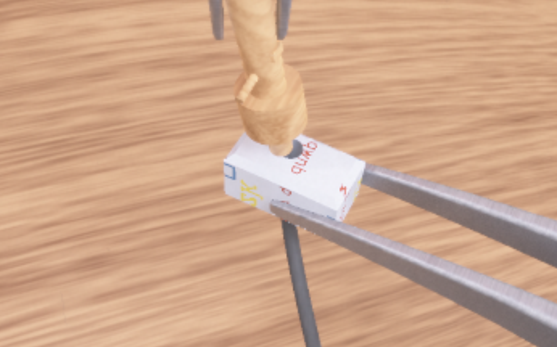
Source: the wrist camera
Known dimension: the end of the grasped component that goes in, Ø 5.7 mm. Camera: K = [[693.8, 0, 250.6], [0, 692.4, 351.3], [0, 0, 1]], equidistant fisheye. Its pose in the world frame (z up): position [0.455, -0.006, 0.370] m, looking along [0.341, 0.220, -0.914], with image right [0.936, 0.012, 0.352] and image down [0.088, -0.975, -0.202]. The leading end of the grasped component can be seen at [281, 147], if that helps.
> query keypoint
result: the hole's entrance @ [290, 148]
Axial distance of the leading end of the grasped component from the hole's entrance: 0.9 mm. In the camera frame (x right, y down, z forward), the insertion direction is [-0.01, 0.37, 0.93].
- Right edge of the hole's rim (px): [303, 149]
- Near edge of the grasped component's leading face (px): [280, 157]
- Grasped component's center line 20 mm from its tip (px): [269, 92]
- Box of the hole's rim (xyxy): [276, 138, 303, 158]
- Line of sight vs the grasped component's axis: 38.8 degrees
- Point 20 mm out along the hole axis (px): [294, 92]
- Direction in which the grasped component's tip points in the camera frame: [0.17, 0.36, 0.92]
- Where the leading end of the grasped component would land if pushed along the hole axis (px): [280, 150]
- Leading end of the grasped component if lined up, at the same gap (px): [290, 145]
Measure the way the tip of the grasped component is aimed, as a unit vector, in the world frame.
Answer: [0.50, -0.15, -0.85]
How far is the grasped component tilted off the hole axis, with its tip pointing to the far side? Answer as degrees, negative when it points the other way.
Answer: 1.0
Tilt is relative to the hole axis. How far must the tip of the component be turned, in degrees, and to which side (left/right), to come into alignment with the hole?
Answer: 9.9 degrees, left
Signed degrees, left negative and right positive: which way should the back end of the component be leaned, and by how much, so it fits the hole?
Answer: +9.9°
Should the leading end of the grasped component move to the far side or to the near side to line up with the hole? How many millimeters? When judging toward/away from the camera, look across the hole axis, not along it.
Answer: Far side, 0.9 mm
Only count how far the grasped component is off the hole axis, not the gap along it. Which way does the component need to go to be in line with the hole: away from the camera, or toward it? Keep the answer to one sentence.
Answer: It needs to go away from the camera.
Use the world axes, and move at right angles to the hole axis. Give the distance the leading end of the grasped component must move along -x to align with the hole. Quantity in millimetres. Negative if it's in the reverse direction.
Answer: -2.1
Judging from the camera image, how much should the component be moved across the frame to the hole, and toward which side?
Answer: 2.2 mm toward the right
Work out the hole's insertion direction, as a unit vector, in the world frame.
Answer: [0.34, -0.15, -0.93]
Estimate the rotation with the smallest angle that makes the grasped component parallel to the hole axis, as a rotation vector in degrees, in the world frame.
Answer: [0, 10, -2]
